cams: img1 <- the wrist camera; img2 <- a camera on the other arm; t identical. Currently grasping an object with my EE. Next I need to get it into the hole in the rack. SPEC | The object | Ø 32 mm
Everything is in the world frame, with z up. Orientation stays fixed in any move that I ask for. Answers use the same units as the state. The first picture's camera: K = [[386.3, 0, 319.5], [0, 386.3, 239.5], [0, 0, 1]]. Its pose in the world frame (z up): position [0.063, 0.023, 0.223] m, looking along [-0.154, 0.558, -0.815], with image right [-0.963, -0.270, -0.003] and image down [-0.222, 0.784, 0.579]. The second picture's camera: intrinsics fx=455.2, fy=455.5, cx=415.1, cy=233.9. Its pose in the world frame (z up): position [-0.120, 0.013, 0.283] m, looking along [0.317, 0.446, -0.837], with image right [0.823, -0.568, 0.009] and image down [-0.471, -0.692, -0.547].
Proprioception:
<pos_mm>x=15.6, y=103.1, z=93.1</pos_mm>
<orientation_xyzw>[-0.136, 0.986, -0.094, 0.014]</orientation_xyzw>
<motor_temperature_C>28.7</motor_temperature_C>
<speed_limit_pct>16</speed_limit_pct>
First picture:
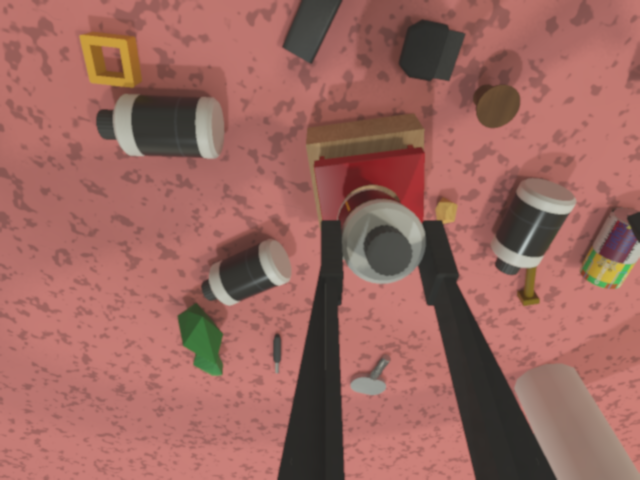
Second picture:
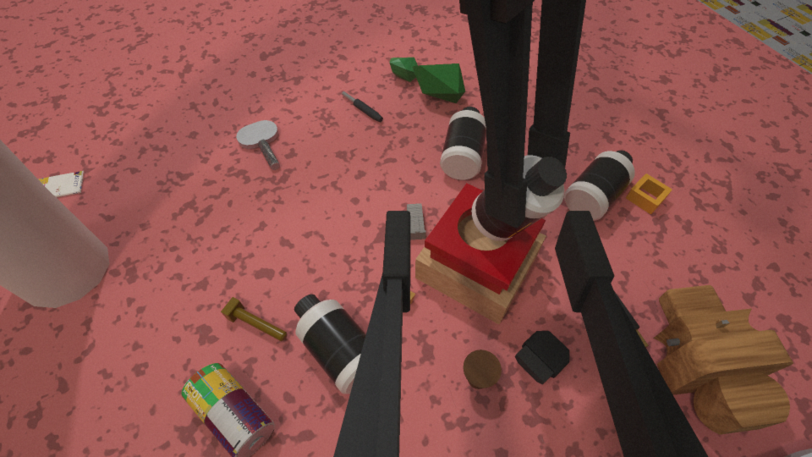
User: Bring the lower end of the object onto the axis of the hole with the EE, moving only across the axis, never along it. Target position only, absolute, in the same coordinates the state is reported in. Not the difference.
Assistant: x=12.1, y=106.2, z=93.1
